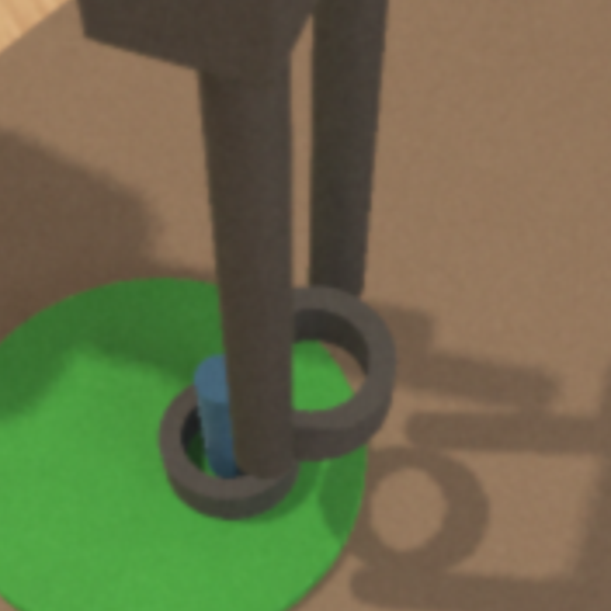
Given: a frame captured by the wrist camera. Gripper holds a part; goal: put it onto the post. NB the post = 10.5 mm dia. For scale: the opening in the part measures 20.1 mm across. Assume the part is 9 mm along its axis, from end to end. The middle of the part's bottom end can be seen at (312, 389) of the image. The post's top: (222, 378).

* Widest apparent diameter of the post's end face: 55 px
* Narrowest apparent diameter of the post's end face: 47 px
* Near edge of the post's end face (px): (223, 402)
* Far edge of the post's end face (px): (221, 354)
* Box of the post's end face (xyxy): [194, 355, 249, 402]
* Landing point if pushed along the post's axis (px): (312, 409)
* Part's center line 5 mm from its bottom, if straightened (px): (312, 371)

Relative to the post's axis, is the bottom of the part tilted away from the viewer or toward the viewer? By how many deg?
2° away

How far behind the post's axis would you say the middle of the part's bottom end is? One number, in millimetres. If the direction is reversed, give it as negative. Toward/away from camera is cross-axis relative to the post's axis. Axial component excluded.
-7.6

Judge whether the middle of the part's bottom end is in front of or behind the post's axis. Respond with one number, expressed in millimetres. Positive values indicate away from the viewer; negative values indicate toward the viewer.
-7.6
